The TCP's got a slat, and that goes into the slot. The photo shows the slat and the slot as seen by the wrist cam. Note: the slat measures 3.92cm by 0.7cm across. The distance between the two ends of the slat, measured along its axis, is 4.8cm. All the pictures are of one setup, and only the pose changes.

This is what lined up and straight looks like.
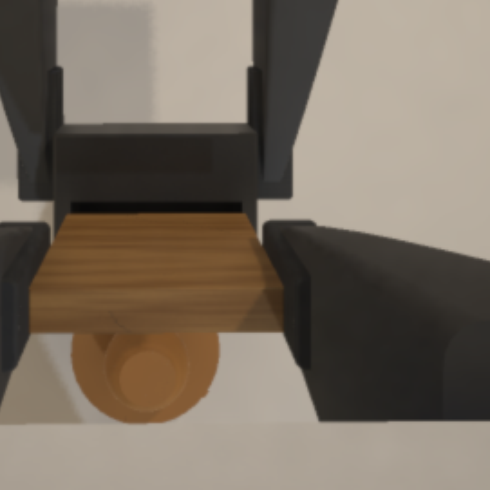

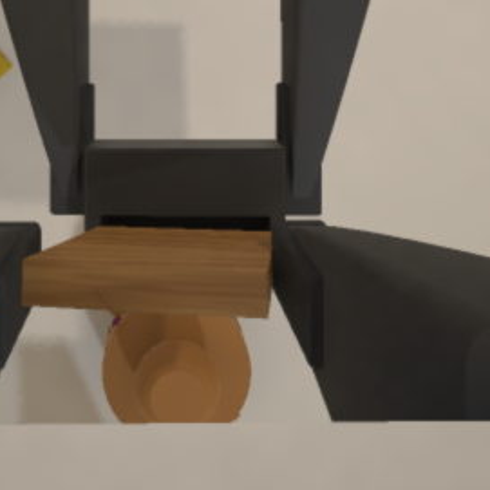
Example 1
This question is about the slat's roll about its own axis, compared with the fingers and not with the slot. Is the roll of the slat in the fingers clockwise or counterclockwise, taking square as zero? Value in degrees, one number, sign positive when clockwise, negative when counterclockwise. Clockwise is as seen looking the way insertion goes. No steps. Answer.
1
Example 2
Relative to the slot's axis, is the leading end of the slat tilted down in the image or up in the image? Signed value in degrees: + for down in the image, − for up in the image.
6
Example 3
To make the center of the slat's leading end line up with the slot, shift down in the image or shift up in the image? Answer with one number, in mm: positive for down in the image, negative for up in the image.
0
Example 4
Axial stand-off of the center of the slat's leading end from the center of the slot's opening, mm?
Unclear from nearly end-on: roughly 9 to 27 mm. A side view would help.

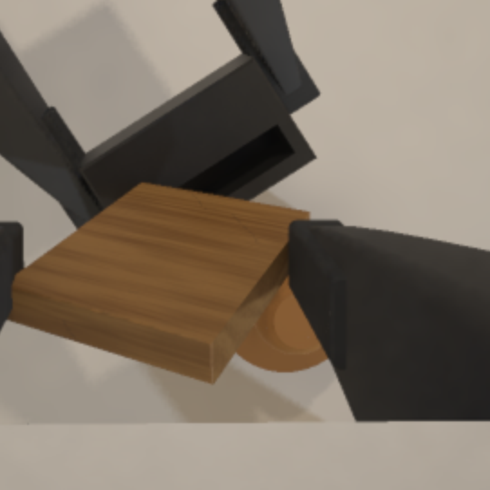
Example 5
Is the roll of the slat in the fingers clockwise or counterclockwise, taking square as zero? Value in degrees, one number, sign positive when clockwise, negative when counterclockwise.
-3
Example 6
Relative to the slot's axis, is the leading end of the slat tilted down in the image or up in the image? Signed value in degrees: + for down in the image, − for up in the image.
-10
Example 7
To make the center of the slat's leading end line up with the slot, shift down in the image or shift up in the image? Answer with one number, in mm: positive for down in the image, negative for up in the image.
-3
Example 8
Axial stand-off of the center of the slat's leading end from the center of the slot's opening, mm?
Unclear from nearly end-on: roughly 7 to 25 mm. A side view would help.

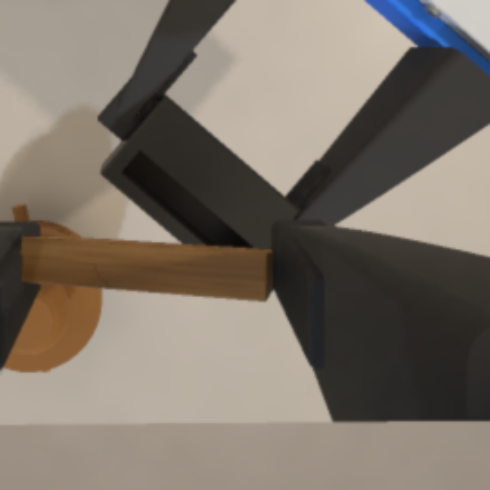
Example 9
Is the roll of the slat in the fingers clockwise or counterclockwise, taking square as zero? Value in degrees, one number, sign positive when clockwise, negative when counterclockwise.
4
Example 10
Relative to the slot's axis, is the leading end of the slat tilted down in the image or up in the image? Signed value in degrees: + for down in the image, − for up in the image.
13
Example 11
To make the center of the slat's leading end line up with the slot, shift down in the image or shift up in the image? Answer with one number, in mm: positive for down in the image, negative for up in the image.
-5
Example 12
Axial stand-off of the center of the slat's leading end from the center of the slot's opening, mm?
Unclear from nearly end-on: roughly 31 to 52 mm. A side view would help.

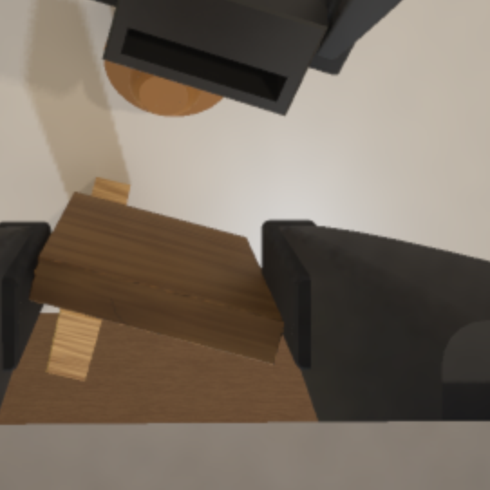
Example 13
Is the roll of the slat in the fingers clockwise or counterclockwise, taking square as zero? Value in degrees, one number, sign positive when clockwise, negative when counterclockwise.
15
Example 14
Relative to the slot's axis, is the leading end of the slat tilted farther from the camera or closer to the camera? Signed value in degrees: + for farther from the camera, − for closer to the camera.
33
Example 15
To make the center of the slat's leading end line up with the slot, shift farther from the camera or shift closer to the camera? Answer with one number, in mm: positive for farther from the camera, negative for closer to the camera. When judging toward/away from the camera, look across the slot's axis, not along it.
-22
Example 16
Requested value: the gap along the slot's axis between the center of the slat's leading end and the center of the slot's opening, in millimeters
34 mm

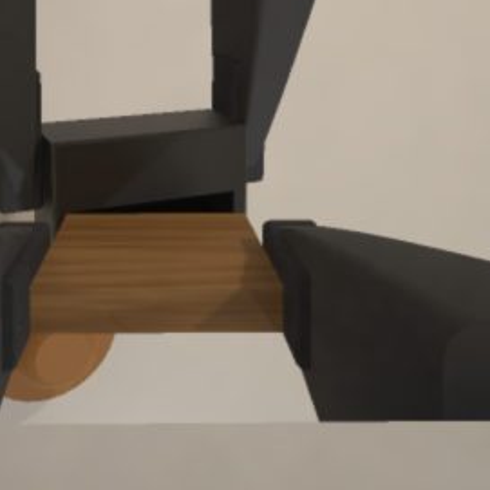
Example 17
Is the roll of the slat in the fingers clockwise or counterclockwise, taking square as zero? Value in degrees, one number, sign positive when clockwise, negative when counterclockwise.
0
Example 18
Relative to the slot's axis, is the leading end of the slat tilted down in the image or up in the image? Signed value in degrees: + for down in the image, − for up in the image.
5
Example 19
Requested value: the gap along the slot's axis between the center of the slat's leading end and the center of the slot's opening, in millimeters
7 mm

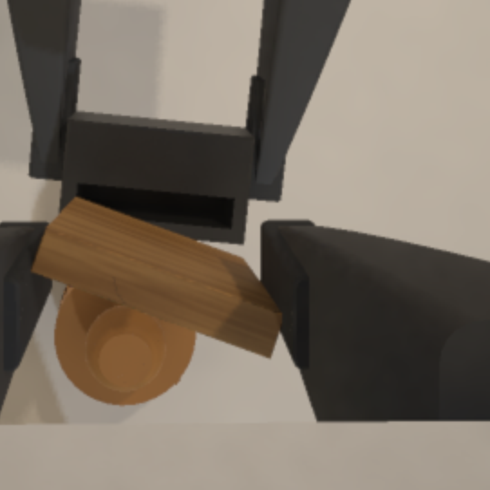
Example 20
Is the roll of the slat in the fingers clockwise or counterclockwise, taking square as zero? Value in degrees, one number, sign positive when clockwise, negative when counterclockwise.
20
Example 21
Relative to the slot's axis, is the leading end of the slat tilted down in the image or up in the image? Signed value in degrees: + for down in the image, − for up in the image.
7
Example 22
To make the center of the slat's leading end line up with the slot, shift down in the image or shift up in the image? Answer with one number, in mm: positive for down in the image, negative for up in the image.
-2
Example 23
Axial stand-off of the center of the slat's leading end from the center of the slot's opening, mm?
Unclear from nearly end-on: roughly 21 to 40 mm. A side view would help.

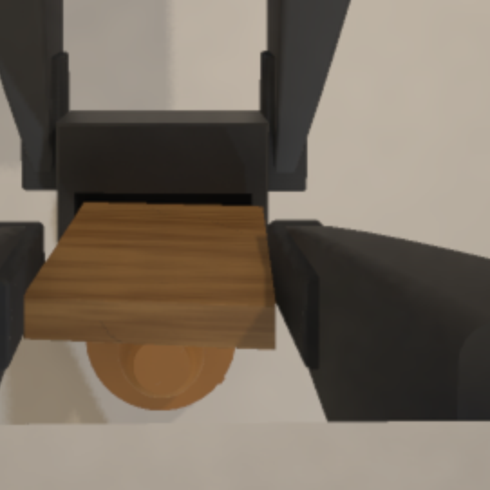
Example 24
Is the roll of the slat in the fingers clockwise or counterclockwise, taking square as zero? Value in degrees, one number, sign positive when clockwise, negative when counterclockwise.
0
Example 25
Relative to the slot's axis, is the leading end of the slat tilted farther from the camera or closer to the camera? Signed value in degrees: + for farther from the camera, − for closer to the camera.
-3
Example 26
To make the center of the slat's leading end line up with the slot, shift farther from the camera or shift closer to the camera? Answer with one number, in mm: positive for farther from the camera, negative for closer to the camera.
-1
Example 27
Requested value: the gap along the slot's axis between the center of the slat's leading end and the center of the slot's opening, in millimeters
3 mm
